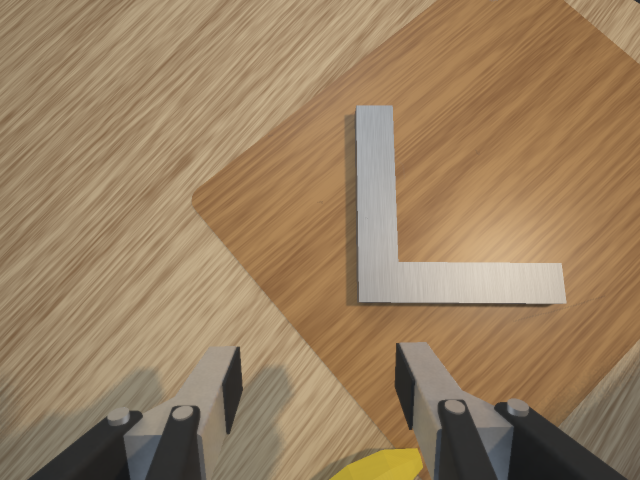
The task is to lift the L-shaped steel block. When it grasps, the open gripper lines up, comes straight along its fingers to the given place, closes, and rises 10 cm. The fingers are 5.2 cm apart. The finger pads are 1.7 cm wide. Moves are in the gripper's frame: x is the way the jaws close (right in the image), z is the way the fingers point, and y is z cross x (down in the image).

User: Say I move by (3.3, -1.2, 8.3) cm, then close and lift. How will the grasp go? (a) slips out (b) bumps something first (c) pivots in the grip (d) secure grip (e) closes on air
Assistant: b

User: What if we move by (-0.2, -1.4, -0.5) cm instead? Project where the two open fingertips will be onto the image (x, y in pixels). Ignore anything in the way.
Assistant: (229, 338) and (393, 335)

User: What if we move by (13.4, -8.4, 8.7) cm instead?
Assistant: (521, 122) and (620, 121)

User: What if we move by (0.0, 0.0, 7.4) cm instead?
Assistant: (268, 289) and (365, 287)

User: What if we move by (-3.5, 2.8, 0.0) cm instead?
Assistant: (147, 441) and (294, 438)
